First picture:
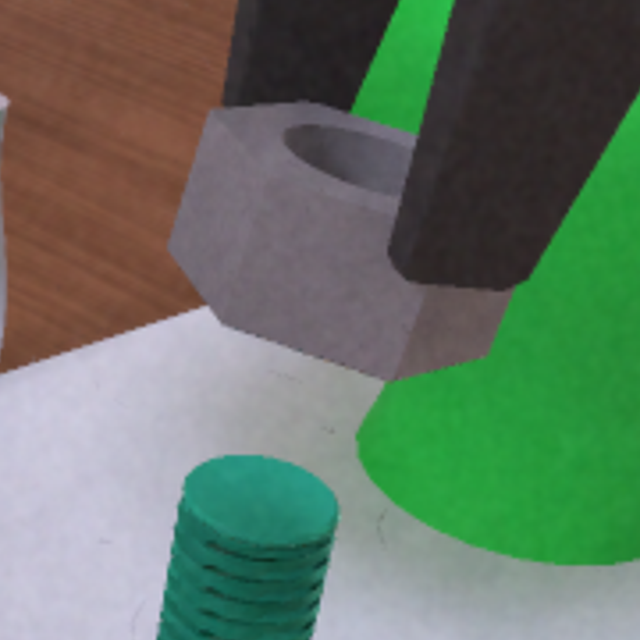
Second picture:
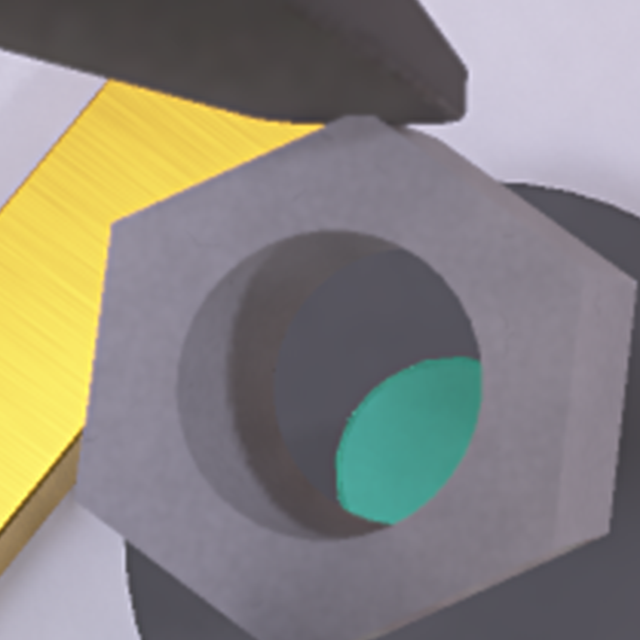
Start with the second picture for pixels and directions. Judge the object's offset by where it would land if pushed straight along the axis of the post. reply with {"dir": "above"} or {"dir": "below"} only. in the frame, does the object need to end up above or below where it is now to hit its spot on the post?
{"dir": "below"}

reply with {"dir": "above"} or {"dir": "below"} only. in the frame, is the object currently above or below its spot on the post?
{"dir": "above"}

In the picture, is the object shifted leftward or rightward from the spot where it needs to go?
It's shifted rightward.

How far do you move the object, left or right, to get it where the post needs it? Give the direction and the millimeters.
1.0 mm left

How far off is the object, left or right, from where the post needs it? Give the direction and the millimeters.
1.0 mm right

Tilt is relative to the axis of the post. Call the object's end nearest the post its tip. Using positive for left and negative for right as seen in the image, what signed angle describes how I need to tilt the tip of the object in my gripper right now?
9°

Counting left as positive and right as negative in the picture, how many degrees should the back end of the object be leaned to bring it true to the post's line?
-9°

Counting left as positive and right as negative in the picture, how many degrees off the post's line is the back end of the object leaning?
9°
